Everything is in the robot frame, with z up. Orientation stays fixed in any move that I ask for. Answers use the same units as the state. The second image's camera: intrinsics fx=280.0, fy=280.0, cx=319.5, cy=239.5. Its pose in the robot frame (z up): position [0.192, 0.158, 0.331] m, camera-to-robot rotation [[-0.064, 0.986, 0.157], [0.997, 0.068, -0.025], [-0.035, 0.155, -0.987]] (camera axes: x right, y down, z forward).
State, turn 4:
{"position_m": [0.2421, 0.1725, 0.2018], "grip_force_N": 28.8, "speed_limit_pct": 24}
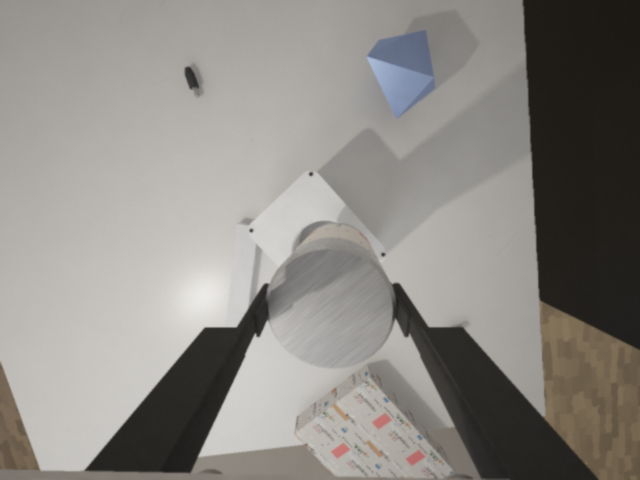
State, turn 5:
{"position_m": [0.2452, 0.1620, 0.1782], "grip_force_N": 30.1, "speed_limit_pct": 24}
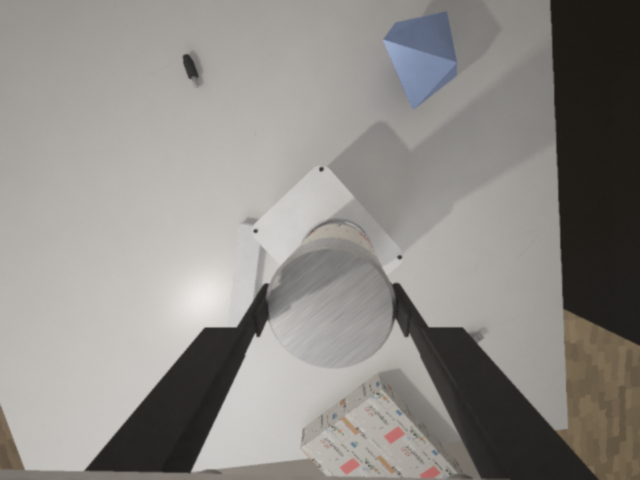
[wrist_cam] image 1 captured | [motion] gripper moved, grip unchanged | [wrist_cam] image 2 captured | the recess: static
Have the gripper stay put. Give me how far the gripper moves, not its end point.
[0.0000, 0.0000, 0.0000]
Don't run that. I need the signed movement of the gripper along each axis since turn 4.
[0.0031, -0.0105, -0.0236]
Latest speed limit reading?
24%
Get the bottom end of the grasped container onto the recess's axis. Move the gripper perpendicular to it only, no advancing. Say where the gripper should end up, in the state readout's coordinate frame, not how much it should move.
[0.2451, 0.1616, 0.1782]
